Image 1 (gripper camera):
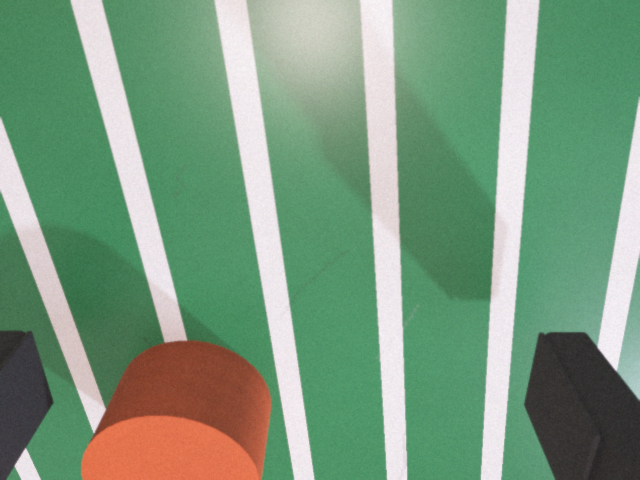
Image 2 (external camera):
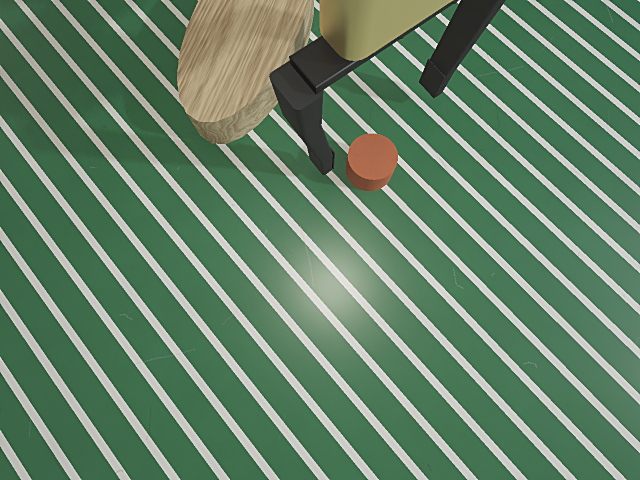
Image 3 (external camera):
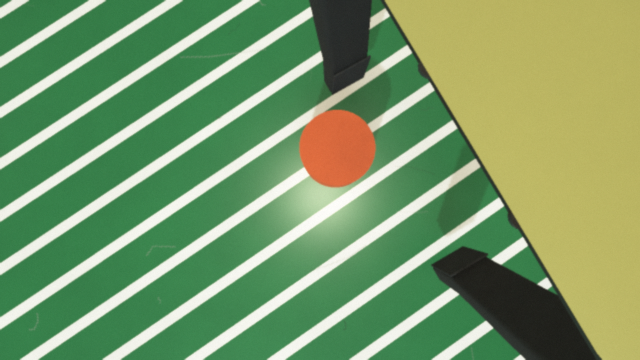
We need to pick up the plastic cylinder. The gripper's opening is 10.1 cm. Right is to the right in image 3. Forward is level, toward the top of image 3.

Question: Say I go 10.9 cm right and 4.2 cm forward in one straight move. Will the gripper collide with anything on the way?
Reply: Yes.
